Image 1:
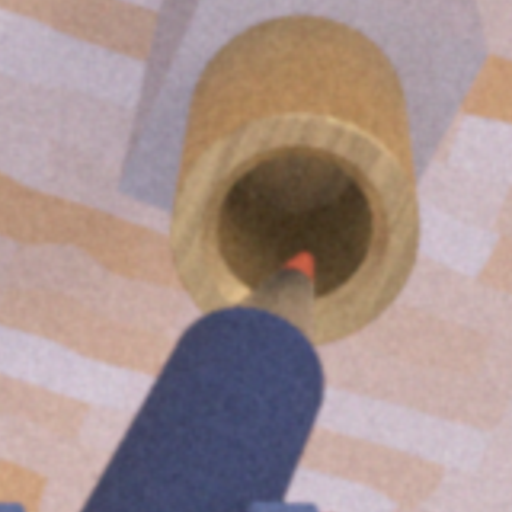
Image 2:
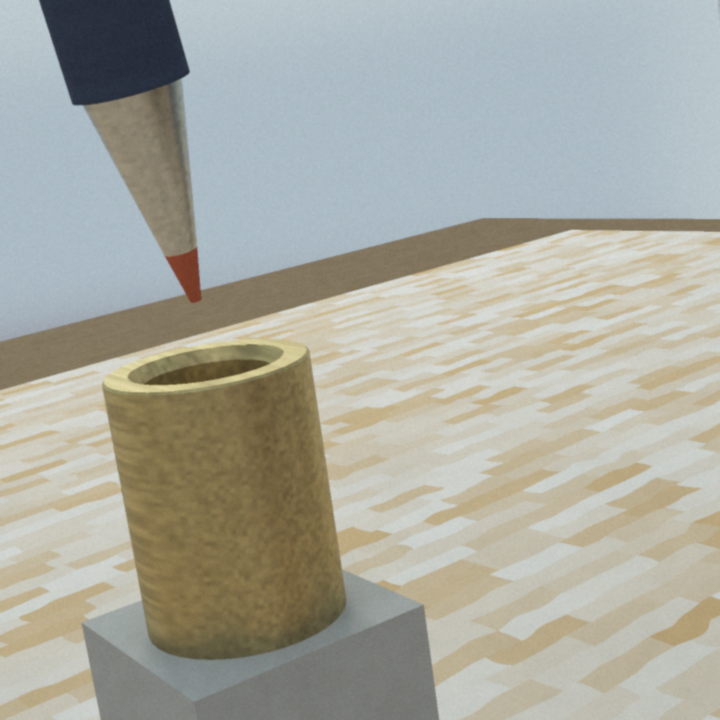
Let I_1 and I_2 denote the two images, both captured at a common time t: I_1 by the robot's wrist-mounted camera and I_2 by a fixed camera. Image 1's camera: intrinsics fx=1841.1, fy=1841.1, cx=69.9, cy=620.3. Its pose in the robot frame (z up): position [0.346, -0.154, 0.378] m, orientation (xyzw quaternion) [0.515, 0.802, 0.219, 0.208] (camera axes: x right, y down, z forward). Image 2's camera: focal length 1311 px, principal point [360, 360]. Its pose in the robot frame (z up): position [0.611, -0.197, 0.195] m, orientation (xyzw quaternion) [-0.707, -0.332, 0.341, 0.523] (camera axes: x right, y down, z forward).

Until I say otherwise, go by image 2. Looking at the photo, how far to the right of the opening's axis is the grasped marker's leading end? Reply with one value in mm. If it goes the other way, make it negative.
0
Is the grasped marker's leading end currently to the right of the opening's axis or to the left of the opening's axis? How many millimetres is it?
0 mm
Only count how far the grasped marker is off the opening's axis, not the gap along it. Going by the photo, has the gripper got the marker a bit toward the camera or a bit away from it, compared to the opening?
A bit away from the camera, 2 mm.
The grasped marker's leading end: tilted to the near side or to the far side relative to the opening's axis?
Far side
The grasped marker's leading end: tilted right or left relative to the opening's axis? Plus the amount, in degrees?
Right, 7 deg
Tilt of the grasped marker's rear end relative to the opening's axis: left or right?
Left
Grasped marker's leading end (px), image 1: [304, 259]
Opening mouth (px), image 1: [294, 236]
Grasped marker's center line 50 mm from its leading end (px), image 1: [211, 452]
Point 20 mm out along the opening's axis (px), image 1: [292, 302]
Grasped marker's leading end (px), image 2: [195, 300]
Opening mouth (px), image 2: [205, 363]
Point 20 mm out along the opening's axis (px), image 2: [184, 235]
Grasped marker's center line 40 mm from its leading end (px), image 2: [117, 42]
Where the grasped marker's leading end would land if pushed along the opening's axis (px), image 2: [206, 361]
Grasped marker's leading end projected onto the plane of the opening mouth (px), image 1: [305, 229]
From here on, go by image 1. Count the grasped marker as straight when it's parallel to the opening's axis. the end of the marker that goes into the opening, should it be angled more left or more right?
left
